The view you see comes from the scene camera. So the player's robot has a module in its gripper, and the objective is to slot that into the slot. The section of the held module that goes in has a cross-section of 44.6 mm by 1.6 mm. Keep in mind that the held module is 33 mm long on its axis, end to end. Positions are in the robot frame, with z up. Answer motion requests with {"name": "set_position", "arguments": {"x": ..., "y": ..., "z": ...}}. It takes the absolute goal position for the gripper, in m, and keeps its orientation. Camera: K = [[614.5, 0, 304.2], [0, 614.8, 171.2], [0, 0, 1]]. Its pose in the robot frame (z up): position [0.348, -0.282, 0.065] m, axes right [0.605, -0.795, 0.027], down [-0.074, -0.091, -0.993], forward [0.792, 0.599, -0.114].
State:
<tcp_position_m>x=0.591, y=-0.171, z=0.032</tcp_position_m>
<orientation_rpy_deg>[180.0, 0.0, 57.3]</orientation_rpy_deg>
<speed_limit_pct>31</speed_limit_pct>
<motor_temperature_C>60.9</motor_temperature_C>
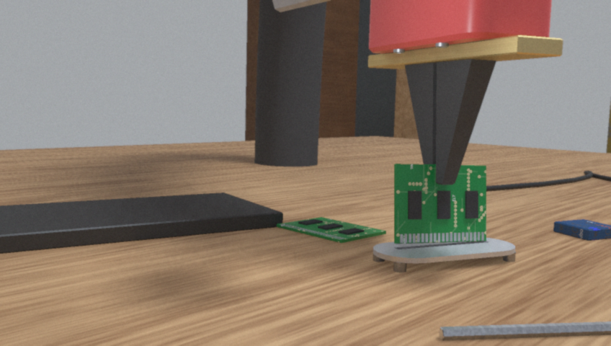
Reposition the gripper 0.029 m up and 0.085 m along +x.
{"name": "set_position", "arguments": {"x": 0.676, "y": -0.171, "z": 0.061}}
